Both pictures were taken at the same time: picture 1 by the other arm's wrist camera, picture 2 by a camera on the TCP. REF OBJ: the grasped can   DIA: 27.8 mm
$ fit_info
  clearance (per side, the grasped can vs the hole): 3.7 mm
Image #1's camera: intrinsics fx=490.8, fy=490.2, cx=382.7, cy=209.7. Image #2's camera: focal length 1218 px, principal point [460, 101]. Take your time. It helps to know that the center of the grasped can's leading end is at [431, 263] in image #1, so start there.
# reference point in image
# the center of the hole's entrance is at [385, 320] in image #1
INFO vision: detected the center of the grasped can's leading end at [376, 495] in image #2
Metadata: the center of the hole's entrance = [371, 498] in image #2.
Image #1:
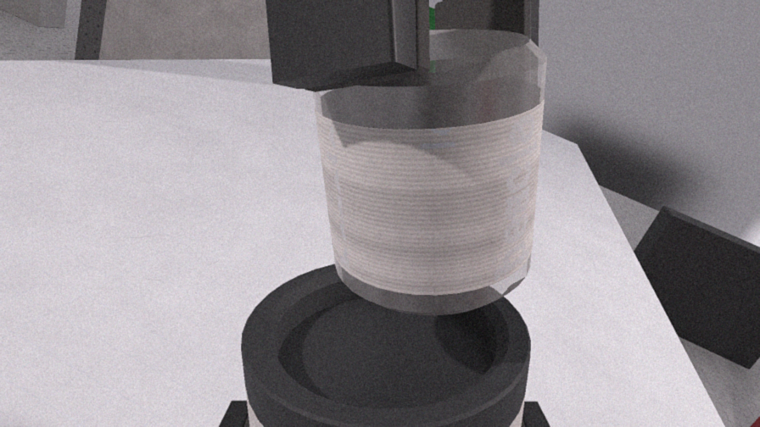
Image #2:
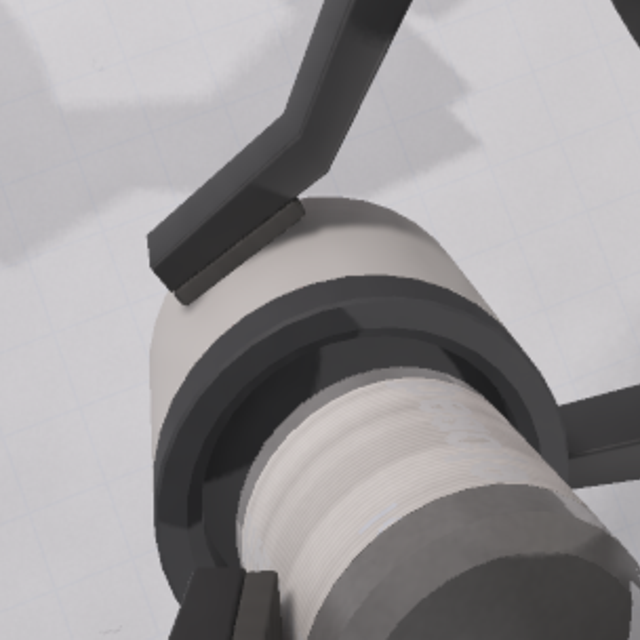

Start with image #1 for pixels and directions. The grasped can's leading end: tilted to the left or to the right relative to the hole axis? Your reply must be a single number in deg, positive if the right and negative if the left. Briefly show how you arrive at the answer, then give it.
Leading end at [431, 263]
20 mm back along its center line: [427, 132]
If it were straight, that would be at [437, 128]
The difference has a component of 10.2 px to the left
At about 7.7 px/mm, that's 10.2 / 7.7 = 1.3 mm
Its tail end leans asin(1.3 / 20) = 4° that way, so its leading end points to the right
Answer: 4
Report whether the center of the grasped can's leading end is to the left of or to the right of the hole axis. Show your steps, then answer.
Leading end at [431, 263], hole at [385, 320]
Gap along the axis ≈ 11.6 mm
Pushed straight in, it lands at [428, 330]
Its miss has a component of 42.6 px to the right
Scale that way ≈ 6.35 px/mm
Offset = 42.6 / 6.35 = 6.7 mm
Answer: right
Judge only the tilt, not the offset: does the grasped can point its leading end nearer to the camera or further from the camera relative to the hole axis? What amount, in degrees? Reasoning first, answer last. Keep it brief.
If it were straight, the grasped can would be seen about 63° from end-on
It's seen about 57° from end-on
Its tail end leans 63 - 57 = 6° nearer to the camera, so its leading end points further from the camera
Answer: further, 6 deg
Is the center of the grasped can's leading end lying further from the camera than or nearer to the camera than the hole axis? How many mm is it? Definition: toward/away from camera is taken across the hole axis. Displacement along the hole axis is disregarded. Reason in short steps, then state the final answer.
Image #1: leading end at [431, 263], hole at [385, 320]
Image #2: leading end at [376, 495], hole at [371, 498]
Let g be the gap along the axis, d the offset away from image #1's camera, and s the offset to the right in image #1
s ≈ 6.7 mm
In image #1 it looks 8.2 mm out along the axis: 0.83 g + 0.55 d - 0.03 s = 8.2
In image #2 it looks 0.5 mm across the axis (right is positive): -0.97 d - 0.24 s = 0.5
Solving: g = 11.6 mm, d = -2.2 mm
Answer: nearer, 2.2 mm
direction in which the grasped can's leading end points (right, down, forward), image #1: [0.07, 0.89, 0.45]
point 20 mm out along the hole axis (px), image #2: [411, 608]
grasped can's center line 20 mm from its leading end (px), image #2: [451, 615]
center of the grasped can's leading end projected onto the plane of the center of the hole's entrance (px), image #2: [355, 440]
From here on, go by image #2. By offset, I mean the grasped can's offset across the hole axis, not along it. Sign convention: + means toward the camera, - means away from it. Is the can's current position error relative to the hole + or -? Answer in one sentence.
The error is +.
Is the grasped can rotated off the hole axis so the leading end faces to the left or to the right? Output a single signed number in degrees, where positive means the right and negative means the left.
-7
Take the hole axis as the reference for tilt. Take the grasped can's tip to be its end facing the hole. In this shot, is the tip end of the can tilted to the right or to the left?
It's tilted to the left.
